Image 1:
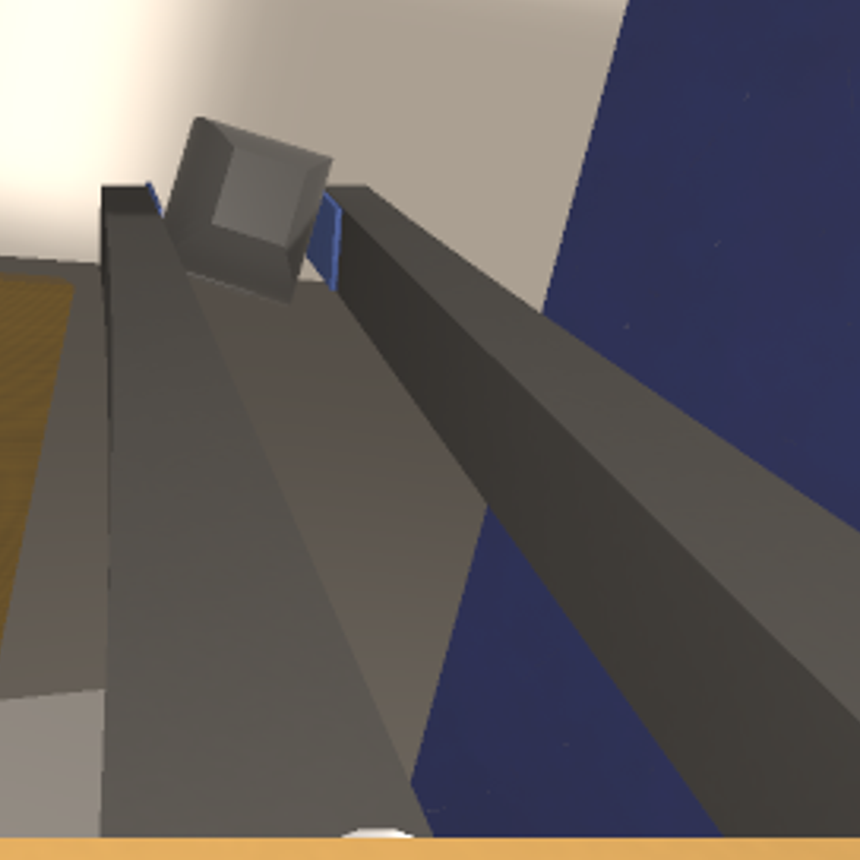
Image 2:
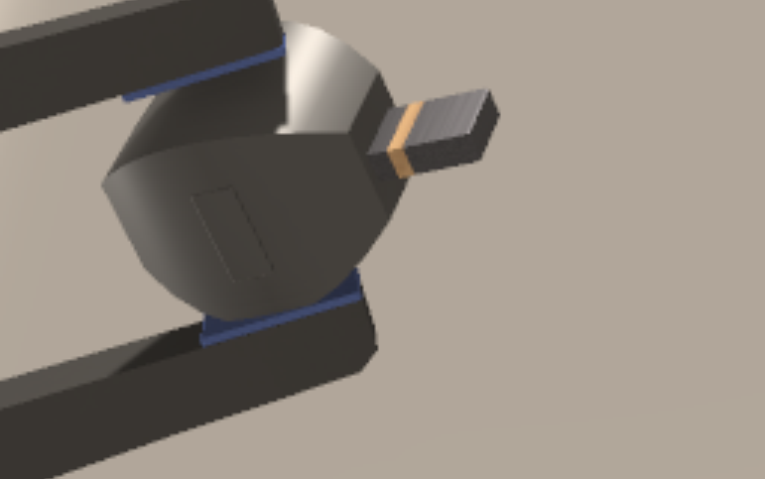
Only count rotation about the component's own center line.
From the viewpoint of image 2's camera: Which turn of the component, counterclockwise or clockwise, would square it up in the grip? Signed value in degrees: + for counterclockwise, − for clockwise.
-18
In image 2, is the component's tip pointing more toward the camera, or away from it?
toward
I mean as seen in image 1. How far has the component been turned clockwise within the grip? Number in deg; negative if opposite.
18
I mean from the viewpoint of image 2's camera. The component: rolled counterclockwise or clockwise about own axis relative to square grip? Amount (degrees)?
counterclockwise, 18°
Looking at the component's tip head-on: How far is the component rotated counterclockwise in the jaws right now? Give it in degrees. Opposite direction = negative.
18
